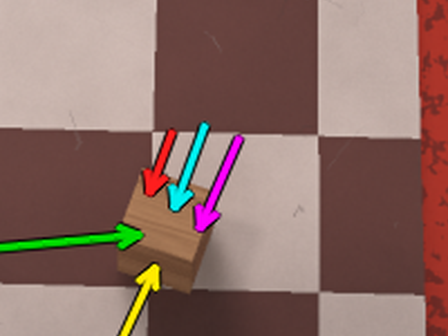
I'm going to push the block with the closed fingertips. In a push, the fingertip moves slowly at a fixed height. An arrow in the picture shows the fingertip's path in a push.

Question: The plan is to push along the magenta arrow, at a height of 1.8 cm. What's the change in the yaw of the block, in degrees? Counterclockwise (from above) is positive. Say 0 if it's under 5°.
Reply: -54

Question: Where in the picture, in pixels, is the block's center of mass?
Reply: (166, 232)

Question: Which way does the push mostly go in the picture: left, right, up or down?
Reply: down

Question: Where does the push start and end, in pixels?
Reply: From (238, 138) to (200, 227)
